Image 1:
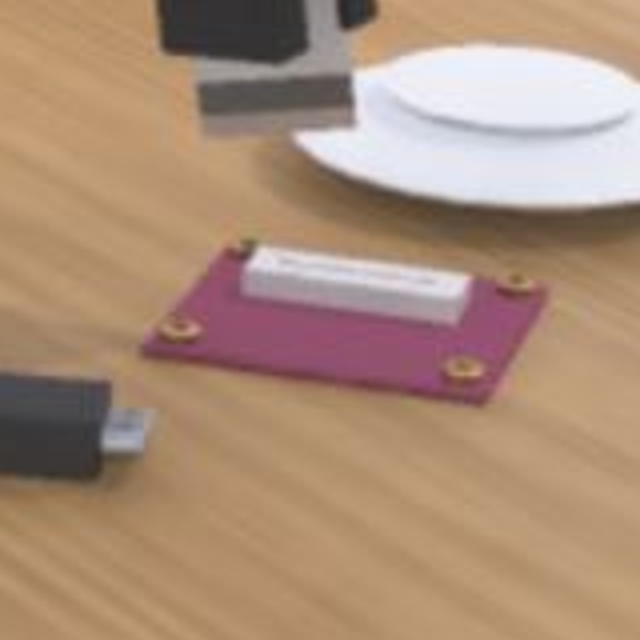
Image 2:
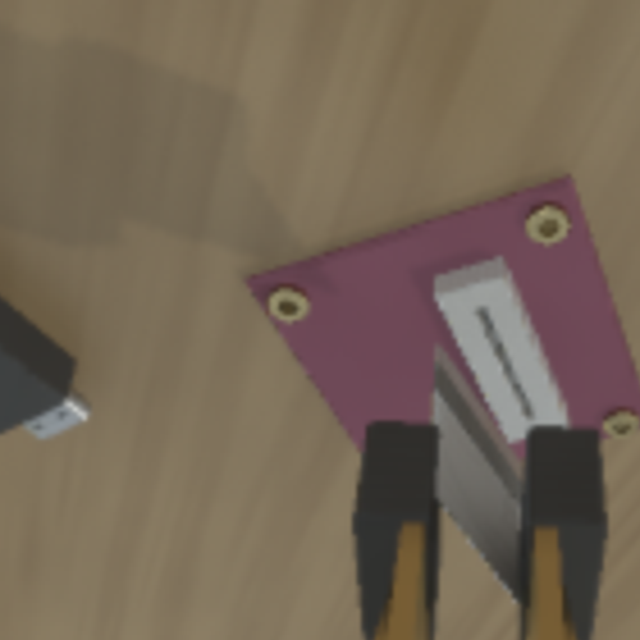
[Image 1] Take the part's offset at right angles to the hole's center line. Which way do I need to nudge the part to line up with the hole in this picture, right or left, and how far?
Right, 15 mm

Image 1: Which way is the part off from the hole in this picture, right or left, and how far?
Left, 15 mm

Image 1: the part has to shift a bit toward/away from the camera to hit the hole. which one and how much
toward, 3 mm

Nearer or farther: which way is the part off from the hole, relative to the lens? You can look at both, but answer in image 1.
Farther

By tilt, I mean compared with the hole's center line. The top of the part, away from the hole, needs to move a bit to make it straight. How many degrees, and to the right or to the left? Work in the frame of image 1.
8.5° to the right

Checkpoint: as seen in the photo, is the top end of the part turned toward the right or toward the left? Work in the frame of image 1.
left
